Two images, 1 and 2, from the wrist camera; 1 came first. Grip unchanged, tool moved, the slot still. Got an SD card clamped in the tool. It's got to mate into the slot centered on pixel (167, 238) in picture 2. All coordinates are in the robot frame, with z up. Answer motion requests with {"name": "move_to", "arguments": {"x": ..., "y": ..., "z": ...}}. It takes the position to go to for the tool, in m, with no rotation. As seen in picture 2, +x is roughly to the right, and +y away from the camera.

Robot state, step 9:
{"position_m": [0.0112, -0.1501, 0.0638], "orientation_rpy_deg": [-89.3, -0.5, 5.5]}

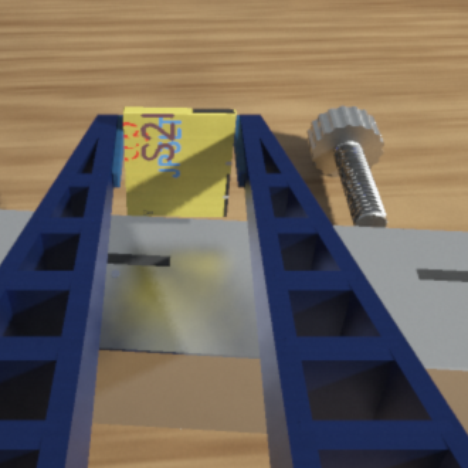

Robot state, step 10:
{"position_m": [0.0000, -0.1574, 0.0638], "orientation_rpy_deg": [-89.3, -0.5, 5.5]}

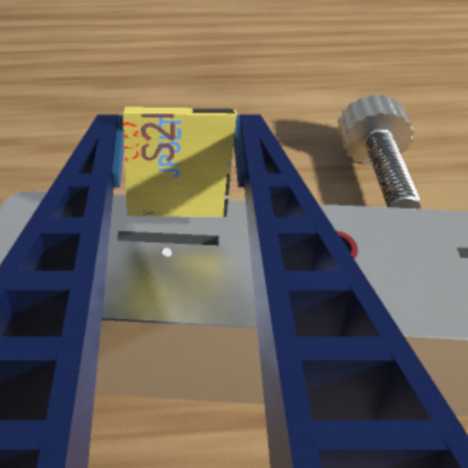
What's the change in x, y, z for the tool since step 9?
[-0.0112, -0.0073, 0.0000]
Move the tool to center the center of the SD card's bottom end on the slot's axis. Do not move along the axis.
{"name": "move_to", "arguments": {"x": -0.0020, "y": -0.1592, "z": 0.0638}}
